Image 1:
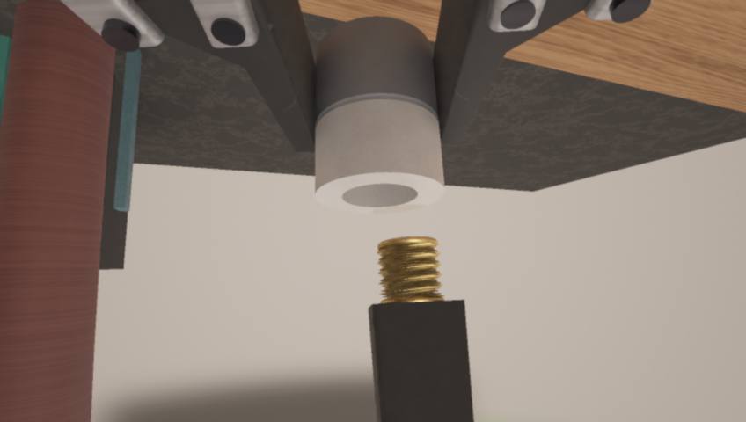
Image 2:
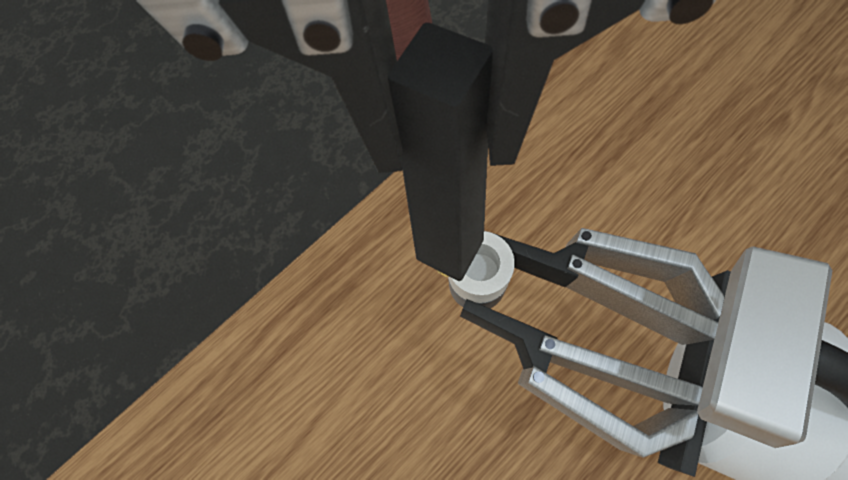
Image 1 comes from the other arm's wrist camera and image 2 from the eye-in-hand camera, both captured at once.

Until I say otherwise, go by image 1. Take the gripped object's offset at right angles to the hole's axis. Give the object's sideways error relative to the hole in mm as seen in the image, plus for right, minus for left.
+6.0 mm
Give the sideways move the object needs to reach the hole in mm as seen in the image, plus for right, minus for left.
-6.0 mm
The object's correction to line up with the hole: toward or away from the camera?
Toward
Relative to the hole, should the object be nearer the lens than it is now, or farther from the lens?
Nearer
